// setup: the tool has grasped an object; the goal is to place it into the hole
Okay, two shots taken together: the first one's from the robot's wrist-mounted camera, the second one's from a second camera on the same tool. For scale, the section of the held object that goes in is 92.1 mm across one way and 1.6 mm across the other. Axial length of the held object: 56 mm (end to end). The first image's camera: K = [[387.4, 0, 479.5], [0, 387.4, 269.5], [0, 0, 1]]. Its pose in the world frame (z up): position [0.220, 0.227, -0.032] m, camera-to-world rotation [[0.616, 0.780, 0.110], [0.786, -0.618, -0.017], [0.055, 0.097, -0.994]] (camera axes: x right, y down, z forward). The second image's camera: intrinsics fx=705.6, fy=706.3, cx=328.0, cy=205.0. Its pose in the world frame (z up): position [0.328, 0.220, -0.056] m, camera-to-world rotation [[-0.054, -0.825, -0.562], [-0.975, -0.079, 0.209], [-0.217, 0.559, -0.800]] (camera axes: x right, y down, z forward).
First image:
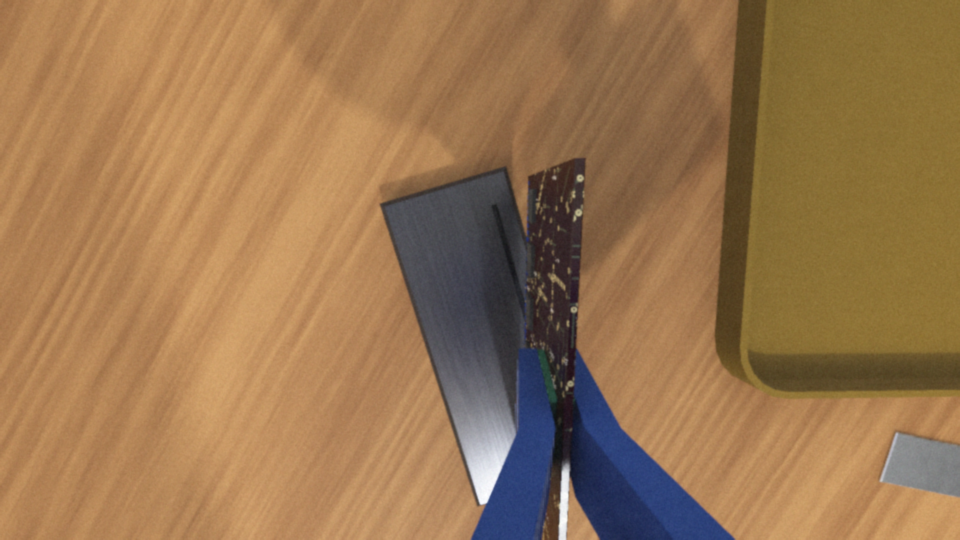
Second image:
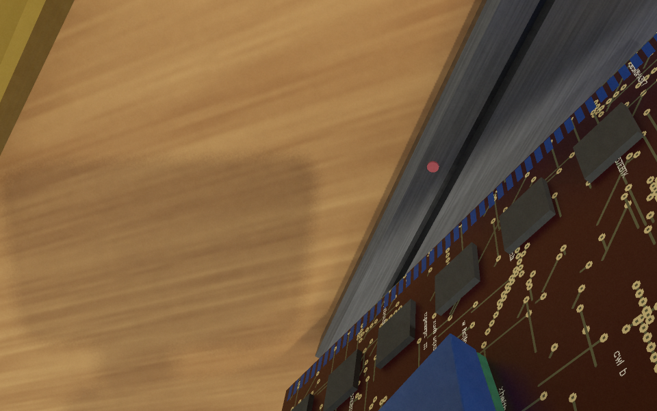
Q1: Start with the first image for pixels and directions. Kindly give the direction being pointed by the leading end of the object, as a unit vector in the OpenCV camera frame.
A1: [0.00, -0.19, 0.98]
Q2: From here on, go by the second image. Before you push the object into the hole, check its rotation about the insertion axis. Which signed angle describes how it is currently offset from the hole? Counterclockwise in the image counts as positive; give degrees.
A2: -16.5°
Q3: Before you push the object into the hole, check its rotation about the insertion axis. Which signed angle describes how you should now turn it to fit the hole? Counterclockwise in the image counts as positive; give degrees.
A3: +16.5°
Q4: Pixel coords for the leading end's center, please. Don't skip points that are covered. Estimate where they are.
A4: (443, 243)
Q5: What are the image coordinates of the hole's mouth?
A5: (453, 174)
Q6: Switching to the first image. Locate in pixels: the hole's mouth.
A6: (532, 336)
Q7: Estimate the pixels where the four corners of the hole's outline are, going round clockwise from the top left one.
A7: (492, 211), (498, 209), (568, 452), (563, 454)
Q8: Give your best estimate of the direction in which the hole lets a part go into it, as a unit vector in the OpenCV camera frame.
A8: [-0.06, -0.10, 0.99]
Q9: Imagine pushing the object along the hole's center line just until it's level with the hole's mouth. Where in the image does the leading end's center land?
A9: (521, 320)
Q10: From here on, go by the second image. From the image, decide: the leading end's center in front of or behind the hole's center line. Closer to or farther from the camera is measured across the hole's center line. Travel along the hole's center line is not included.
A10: Behind
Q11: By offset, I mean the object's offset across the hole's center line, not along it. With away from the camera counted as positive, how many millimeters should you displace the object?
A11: -6.7 mm
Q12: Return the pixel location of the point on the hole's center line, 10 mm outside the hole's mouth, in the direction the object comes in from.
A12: (448, 207)
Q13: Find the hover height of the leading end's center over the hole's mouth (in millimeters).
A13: 10.9 mm
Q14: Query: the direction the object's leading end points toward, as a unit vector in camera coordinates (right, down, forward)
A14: [0.12, -0.53, 0.84]
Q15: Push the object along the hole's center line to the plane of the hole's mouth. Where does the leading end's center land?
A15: (448, 206)
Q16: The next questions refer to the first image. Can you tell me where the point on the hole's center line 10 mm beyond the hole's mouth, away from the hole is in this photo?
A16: (538, 344)
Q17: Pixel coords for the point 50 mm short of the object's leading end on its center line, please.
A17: (559, 420)
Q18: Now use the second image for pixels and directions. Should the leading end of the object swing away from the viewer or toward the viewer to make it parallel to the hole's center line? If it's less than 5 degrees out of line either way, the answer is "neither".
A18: neither
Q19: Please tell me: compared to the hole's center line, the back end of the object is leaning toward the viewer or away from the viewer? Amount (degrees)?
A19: Toward, 2.8 degrees
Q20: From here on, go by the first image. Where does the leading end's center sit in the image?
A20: (527, 328)
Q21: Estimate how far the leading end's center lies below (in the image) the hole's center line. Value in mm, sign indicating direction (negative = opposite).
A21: -5.5
